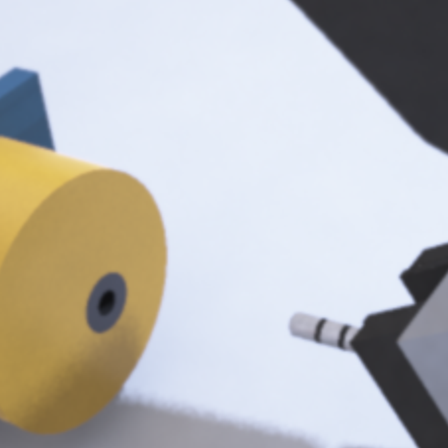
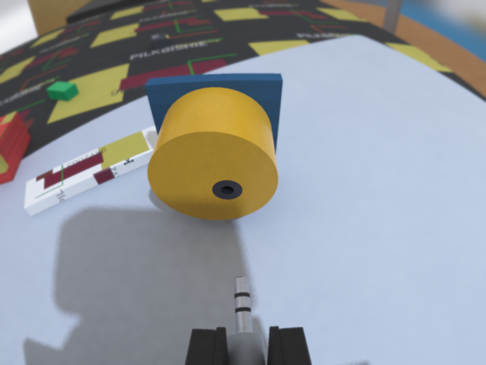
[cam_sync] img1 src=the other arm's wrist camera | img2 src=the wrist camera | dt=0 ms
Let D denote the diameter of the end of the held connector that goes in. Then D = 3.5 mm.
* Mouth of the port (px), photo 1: [106, 302]
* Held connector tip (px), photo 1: [292, 323]
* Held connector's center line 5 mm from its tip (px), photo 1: [325, 332]
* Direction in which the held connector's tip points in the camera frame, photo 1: [-0.88, -0.23, 0.42]
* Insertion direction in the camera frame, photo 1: [-0.85, -0.29, 0.44]
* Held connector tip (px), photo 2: [240, 278]
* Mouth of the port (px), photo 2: [227, 190]
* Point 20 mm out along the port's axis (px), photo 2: [225, 247]
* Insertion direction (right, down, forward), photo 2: [-0.01, -0.75, 0.66]
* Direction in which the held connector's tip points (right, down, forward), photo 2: [-0.06, -0.73, 0.68]
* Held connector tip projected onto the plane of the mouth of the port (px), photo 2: [240, 180]
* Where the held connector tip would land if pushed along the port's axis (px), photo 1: [118, 263]
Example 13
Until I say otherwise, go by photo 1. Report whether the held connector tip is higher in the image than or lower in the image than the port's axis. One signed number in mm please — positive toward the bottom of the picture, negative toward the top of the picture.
-6.2
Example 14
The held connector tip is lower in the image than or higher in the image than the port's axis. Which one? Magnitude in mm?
Higher, 6.2 mm
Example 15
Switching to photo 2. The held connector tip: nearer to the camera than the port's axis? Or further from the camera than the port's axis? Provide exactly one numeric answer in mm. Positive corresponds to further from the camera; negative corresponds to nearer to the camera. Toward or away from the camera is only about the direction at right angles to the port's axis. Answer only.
-4.8
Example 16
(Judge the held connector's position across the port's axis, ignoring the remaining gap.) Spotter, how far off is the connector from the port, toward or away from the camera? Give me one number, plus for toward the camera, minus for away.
+4.8 mm
